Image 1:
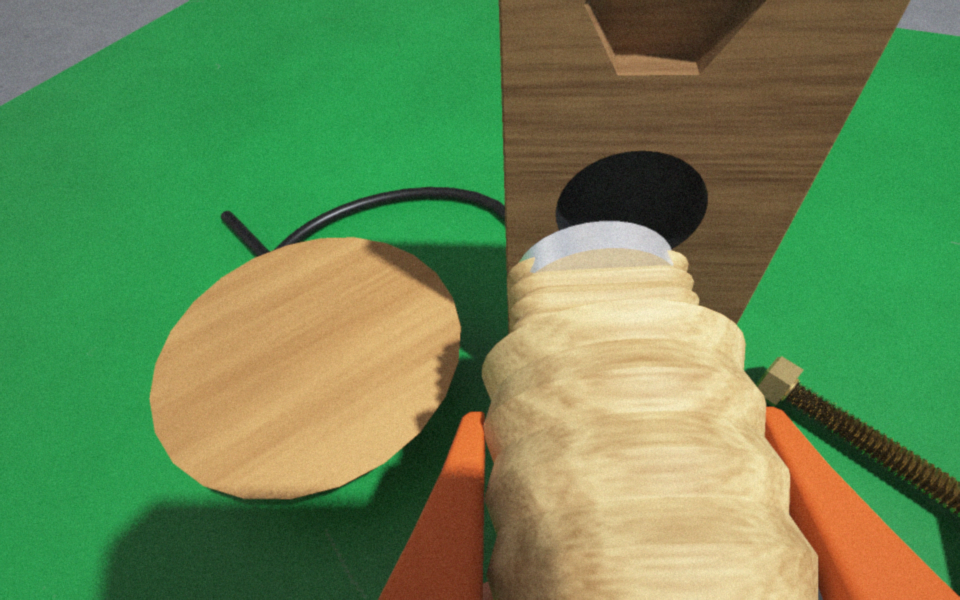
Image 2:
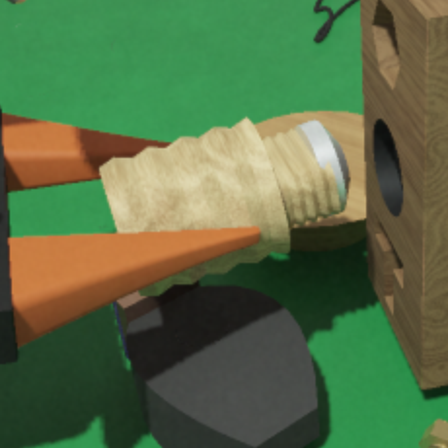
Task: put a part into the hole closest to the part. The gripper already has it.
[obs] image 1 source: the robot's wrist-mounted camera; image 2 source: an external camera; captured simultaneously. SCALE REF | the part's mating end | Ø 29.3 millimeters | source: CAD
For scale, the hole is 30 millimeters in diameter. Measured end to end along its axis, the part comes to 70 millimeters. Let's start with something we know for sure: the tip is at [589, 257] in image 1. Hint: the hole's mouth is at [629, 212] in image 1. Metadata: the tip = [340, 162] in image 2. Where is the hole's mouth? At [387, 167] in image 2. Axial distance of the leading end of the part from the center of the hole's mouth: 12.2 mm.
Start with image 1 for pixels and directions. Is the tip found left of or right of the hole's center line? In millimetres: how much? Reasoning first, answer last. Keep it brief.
Tip at [589, 257], hole at [629, 212]
Gap along the axis ≈ 12.2 mm
Pushed straight in, it lands at [587, 213]
Its miss has a component of 42.2 px left
Scale that way ≈ 5.02 px/mm
Offset = 42.2 / 5.02 = 8.4 mm
Answer: Left, 8.4 mm
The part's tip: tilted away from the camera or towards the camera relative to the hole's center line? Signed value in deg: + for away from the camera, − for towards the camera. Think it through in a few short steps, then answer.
If it were straight, the part would be seen about 47° from end-on
It's seen about 53° from end-on
Its rear end leans 53 - 47 = 6° away from the camera, so its tip points towards the camera
Answer: -6
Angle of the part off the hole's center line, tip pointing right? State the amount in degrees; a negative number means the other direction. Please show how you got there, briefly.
Tip at [589, 257]
50 mm back along its center line: [636, 535]
If it were straight, that would be at [604, 527]
The difference has a component of 30.6 px right
At about 7.48 px/mm, that's 30.6 / 7.48 = 4.1 mm
Its rear end leans asin(4.1 / 50) = 5° that way, so its tip points left
Answer: -5
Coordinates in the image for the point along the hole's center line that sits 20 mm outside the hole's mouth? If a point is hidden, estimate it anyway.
[638, 287]
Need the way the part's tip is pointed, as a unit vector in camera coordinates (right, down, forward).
[-0.02, -0.83, 0.56]
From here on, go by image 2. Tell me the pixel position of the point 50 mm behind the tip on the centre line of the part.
[184, 211]
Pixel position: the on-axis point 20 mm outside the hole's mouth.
[322, 179]
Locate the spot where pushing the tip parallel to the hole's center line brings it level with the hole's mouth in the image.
[379, 155]
